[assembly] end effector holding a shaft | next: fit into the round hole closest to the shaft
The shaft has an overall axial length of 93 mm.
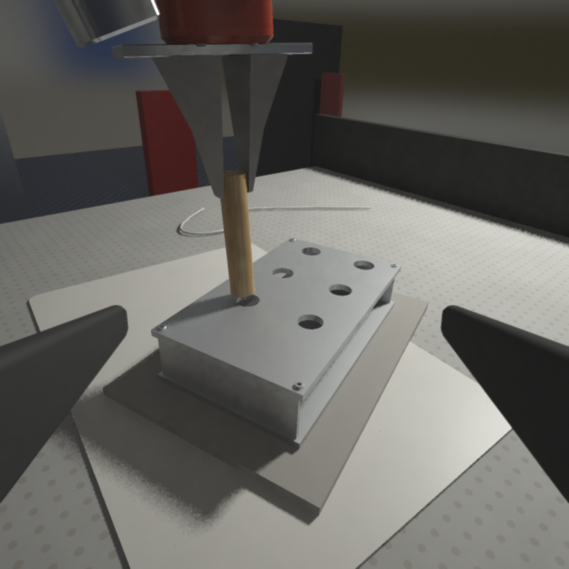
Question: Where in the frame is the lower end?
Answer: (242, 291)
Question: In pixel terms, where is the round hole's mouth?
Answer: (247, 300)
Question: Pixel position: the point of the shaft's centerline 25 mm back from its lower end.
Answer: (240, 262)
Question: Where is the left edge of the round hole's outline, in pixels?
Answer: (234, 300)
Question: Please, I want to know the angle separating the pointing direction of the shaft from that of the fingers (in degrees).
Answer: 0
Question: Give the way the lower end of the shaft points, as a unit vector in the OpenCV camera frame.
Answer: [0.03, 0.88, 0.47]
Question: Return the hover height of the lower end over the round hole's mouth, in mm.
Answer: 5.8
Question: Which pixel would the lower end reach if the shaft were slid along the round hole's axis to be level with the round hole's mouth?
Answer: (242, 297)
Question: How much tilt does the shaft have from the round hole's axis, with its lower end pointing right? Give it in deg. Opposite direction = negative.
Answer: +4
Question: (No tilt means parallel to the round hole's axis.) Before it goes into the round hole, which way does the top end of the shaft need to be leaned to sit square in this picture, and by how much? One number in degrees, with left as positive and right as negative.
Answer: -4°
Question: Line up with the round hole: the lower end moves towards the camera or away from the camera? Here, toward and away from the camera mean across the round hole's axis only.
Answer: Towards
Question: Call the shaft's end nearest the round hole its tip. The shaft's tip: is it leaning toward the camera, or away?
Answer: toward
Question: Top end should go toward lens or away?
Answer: toward
